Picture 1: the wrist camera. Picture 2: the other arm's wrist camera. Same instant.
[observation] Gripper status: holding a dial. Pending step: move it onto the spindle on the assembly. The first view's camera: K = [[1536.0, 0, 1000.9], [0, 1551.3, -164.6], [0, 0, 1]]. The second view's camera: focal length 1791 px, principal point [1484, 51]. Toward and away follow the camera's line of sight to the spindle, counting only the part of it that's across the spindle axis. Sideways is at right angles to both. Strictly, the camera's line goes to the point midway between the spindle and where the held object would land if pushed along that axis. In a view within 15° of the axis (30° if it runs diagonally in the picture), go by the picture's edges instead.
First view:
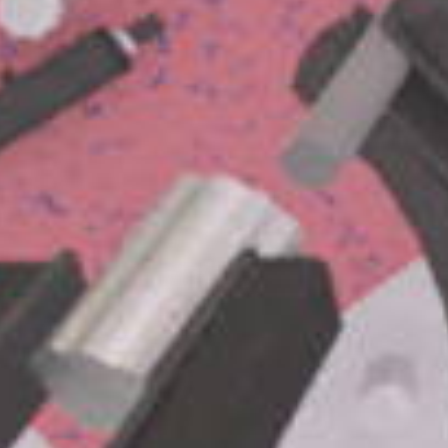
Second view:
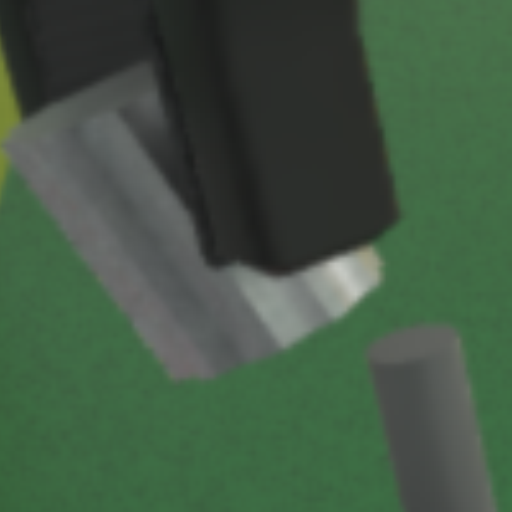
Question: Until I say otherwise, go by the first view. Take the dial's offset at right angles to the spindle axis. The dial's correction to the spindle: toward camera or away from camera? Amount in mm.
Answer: Toward camera, 9.6 mm.
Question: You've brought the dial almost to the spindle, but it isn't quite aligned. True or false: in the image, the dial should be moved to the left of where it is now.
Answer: False
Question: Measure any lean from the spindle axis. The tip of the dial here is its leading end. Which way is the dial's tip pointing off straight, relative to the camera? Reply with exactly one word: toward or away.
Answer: toward
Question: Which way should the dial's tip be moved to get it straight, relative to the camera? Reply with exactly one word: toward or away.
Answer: away
